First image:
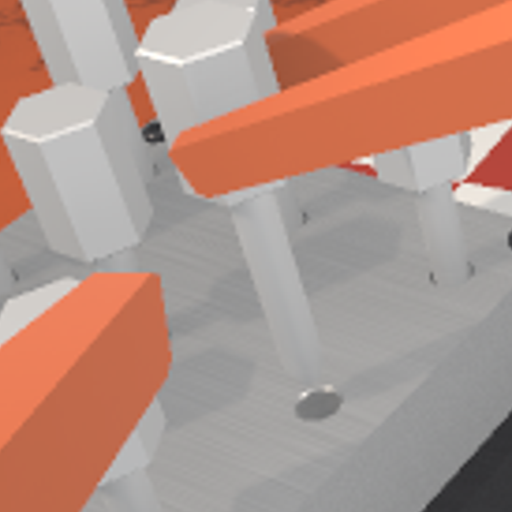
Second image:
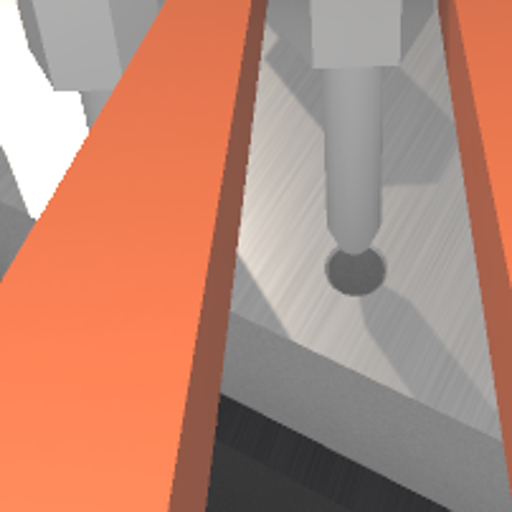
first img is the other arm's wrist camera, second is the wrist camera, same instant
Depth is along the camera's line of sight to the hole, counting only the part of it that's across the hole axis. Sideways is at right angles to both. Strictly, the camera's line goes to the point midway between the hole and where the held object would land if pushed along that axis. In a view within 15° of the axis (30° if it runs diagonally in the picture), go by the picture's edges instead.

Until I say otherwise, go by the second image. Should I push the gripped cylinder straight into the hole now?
Yes. It's lined up and straight, so push it straight in.
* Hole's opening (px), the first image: (318, 403)
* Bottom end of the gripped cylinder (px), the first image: (308, 376)
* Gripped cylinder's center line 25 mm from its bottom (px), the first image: (268, 253)
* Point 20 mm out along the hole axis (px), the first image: (287, 309)
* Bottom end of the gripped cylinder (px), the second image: (354, 239)
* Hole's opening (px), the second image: (356, 268)
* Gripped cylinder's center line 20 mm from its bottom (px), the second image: (353, 137)
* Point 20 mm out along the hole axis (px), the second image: (355, 171)
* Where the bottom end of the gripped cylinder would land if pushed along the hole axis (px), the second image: (354, 268)
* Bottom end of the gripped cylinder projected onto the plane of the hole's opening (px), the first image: (317, 404)
